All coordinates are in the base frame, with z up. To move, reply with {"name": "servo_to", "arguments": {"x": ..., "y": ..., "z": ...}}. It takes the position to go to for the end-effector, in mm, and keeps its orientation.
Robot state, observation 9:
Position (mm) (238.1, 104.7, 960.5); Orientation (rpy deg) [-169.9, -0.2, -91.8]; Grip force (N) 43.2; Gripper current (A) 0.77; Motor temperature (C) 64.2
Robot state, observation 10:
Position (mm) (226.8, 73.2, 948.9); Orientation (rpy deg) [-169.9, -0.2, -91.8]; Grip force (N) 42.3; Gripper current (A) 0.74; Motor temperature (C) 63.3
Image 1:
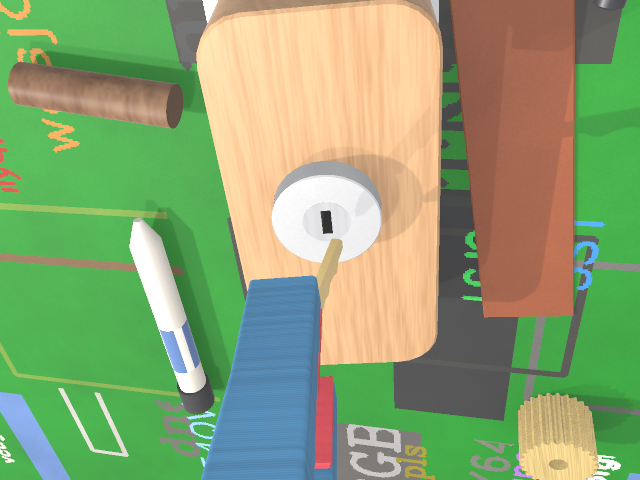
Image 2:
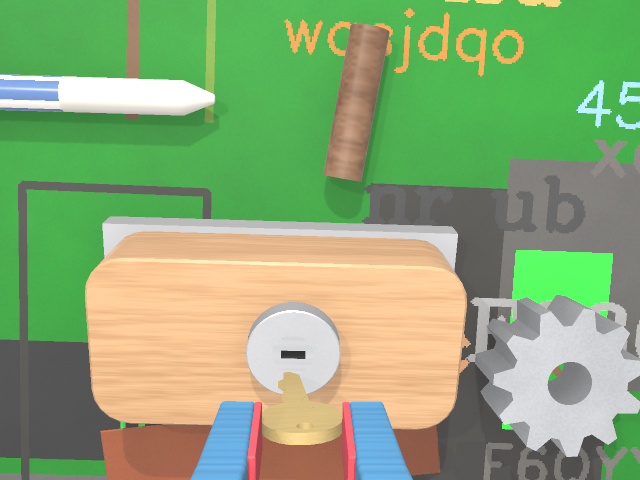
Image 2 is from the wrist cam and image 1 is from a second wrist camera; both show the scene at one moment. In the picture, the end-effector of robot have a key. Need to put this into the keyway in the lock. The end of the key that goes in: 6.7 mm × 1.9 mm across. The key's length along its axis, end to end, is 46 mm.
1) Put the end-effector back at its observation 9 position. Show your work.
Now at (226.8, 73.2, 948.9)
Move by (11.3, 31.5, 11.6)
x: 226.8 + 11.3 = 238.1
y: 73.2 + 31.5 = 104.7
z: 948.9 + 11.6 = 960.5
Answer: {"name": "servo_to", "arguments": {"x": 238.1, "y": 104.7, "z": 960.5}}
